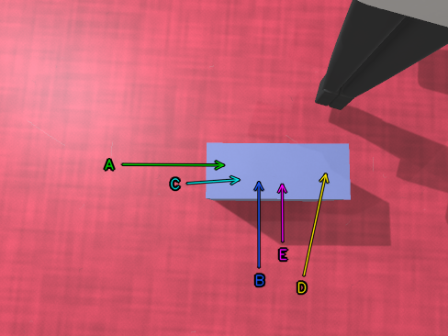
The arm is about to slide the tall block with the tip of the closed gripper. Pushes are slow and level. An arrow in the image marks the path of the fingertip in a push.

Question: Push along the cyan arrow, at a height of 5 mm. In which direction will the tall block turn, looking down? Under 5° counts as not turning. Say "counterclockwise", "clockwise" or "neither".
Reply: neither
